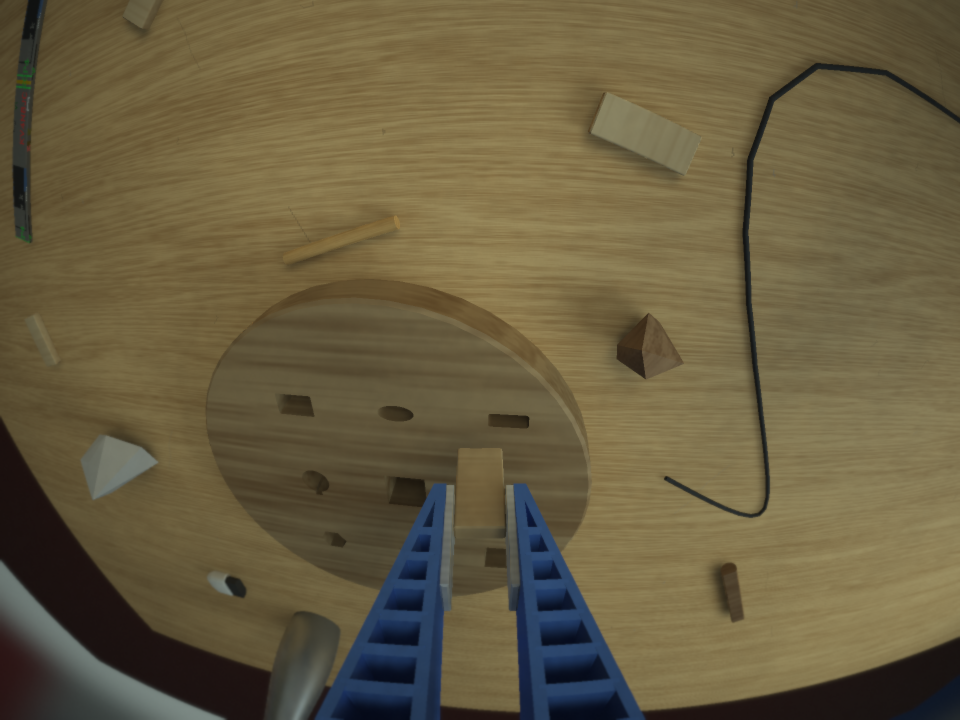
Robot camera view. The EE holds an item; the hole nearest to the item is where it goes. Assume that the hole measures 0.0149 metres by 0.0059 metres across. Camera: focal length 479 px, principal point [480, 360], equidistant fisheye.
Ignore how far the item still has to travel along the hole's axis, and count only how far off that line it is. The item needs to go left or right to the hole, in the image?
Right

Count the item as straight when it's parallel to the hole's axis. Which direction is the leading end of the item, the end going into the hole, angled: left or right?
left

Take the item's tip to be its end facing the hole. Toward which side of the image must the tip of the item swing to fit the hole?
Right

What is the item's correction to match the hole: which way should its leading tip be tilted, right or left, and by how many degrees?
Right, 6 degrees
